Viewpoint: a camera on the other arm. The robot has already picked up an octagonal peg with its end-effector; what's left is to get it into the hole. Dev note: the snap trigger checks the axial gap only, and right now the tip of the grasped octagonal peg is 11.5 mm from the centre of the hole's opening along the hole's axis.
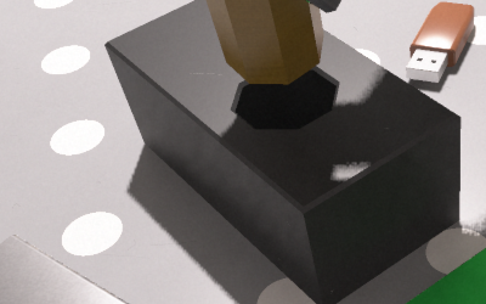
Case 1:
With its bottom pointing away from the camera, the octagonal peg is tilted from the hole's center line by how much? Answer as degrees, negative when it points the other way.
+10.7
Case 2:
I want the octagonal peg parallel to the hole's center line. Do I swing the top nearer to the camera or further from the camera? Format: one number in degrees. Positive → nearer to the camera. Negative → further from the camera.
-10.7
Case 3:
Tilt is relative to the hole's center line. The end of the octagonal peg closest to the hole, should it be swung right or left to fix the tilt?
It should be swung left.
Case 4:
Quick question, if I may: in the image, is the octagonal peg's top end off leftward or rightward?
It is off 1.6° leftward.
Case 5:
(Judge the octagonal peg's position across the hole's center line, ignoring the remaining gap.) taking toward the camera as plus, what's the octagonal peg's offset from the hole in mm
-3 mm
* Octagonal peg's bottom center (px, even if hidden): (276, 51)
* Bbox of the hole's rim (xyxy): [235, 66, 335, 127]
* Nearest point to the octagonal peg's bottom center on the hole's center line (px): (277, 58)
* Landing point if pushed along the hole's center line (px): (284, 89)
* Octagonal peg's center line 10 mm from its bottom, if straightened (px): (268, 16)
